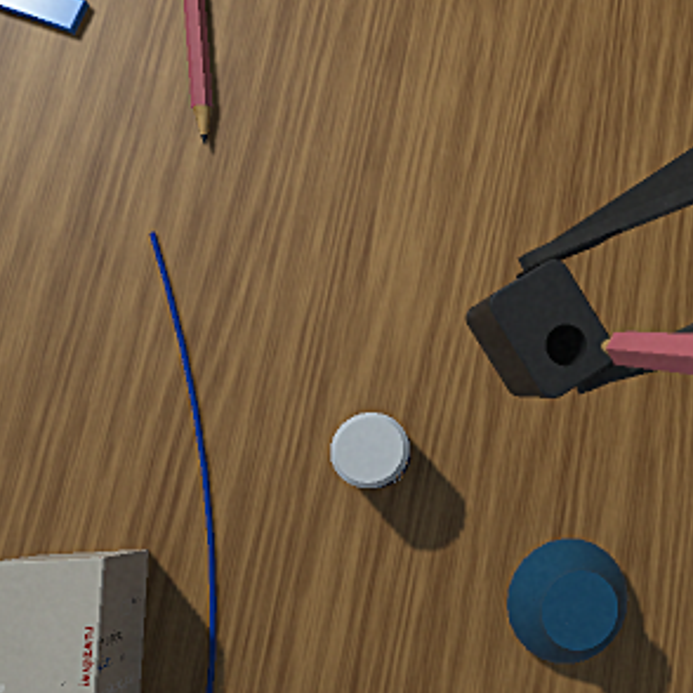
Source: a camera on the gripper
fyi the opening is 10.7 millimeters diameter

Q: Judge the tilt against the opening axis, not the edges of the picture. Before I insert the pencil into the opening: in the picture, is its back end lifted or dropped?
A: Dropped
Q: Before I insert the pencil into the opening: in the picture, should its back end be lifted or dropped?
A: Lifted
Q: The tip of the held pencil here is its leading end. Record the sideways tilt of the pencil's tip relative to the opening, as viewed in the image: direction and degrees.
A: Left, 4°
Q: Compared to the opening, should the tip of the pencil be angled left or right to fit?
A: Right.
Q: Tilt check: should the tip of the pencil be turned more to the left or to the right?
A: right
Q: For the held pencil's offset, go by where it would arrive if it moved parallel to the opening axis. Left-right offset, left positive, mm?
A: -7.0 mm
